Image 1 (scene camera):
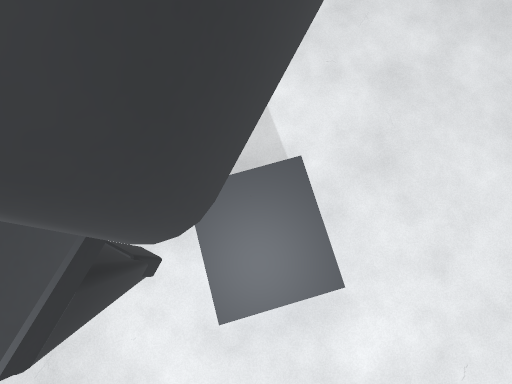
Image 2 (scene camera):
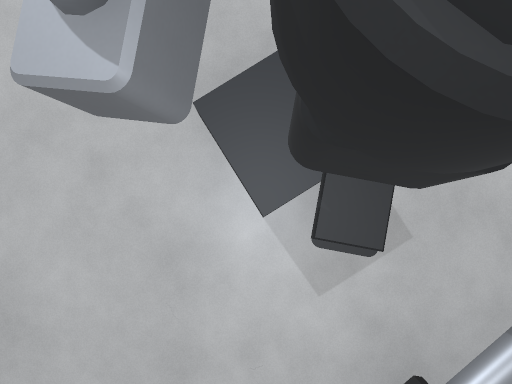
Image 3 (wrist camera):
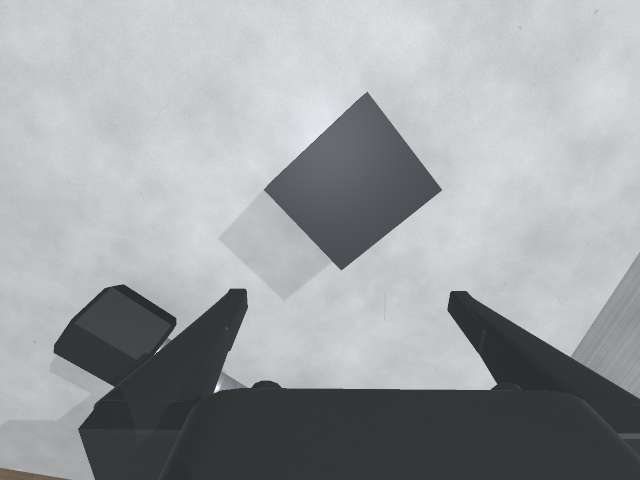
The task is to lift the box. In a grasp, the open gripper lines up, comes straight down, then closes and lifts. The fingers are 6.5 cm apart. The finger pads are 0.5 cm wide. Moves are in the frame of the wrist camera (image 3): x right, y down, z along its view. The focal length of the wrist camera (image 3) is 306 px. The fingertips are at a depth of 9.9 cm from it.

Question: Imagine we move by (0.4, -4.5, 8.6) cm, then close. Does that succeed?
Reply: No

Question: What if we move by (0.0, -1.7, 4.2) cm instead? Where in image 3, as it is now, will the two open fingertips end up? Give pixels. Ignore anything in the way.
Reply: (269, 243) and (409, 244)

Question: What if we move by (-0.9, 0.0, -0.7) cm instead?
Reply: (213, 302) and (429, 305)

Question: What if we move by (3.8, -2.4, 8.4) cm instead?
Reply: (343, 231) and (452, 232)

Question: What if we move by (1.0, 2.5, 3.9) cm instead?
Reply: (289, 336) and (433, 338)
